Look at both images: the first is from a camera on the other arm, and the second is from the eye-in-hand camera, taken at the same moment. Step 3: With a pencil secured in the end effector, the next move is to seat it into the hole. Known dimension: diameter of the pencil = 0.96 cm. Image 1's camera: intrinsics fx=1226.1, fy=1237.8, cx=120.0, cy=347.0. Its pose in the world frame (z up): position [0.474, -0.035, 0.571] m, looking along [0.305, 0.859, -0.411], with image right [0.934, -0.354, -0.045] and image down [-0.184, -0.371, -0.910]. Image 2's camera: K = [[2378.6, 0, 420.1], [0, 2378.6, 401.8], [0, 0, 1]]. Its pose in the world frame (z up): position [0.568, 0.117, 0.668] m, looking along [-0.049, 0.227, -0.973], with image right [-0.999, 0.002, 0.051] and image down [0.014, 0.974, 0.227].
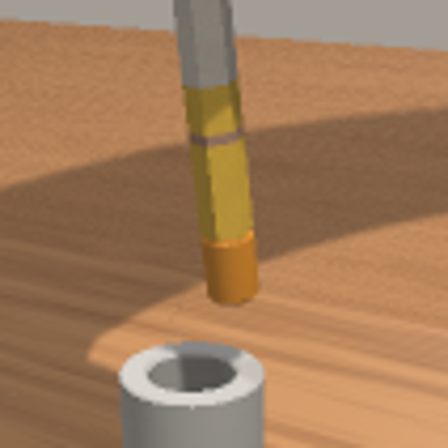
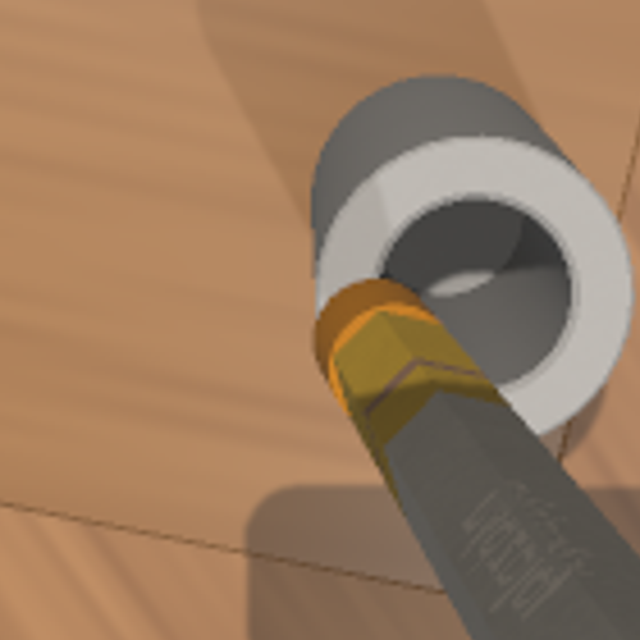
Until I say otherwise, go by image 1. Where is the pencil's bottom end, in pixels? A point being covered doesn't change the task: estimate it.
(233, 296)
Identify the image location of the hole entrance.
(191, 370)
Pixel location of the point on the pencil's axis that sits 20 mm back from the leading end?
(222, 192)
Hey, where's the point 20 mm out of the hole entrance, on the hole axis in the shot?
(189, 268)
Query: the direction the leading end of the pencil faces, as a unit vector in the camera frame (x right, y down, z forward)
[0.14, 0.89, 0.44]
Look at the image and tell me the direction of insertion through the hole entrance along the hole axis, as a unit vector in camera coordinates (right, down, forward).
[0.05, 0.91, 0.41]
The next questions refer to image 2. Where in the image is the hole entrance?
(475, 296)
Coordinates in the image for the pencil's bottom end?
(372, 336)
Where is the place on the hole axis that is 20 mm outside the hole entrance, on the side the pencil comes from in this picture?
(495, 345)
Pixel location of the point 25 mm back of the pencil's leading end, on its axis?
(421, 409)
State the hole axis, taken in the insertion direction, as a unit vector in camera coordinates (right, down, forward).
[-0.05, -0.23, 0.97]
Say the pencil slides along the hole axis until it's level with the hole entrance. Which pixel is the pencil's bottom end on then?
(367, 306)
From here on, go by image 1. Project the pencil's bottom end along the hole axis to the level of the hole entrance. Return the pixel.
(234, 360)
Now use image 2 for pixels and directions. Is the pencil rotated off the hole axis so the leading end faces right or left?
Left
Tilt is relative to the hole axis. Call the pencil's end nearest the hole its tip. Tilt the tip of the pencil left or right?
Right
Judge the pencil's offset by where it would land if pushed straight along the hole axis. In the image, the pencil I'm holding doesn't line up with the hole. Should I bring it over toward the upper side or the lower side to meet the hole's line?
upper
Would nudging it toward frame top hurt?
No
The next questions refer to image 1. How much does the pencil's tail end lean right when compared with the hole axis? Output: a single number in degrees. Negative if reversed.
-5
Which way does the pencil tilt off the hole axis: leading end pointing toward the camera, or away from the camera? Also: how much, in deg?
3° away
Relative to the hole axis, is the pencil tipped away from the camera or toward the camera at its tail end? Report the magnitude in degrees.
3° toward
